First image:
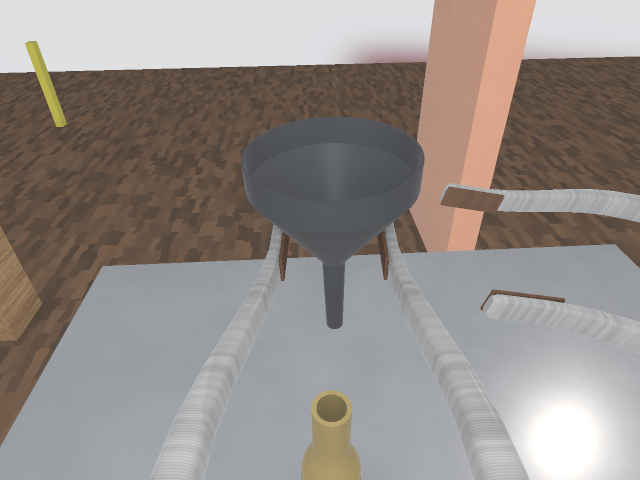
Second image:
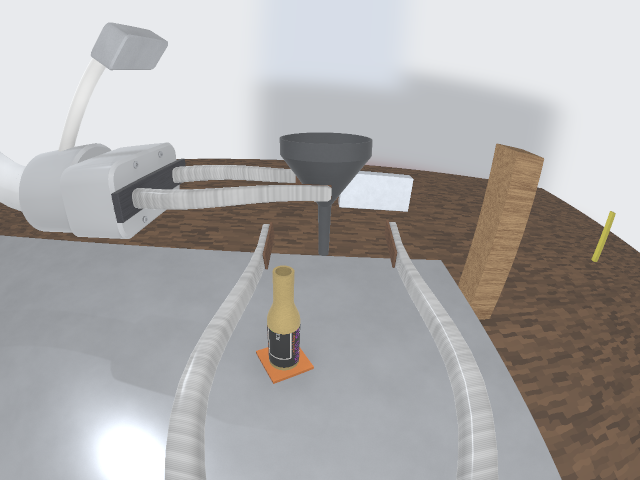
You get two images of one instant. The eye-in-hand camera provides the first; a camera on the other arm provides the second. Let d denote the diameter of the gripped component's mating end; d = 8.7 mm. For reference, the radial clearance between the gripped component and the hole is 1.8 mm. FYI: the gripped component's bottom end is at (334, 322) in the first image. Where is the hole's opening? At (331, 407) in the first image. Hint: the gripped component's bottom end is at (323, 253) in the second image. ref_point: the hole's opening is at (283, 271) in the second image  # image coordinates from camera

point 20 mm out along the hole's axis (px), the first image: (331, 376)
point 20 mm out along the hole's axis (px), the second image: (283, 247)
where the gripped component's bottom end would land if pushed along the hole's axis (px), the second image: (321, 275)
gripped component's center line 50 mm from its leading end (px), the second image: (325, 184)
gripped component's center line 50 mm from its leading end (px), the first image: (333, 230)

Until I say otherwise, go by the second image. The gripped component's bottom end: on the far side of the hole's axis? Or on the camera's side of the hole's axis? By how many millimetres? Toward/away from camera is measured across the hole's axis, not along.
camera's side, 3.4 mm

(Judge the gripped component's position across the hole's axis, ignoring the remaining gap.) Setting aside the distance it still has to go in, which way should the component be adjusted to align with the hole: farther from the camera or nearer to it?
Farther

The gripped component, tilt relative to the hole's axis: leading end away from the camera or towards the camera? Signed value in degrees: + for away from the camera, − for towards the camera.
-1
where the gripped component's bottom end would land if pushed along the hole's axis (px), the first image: (334, 351)
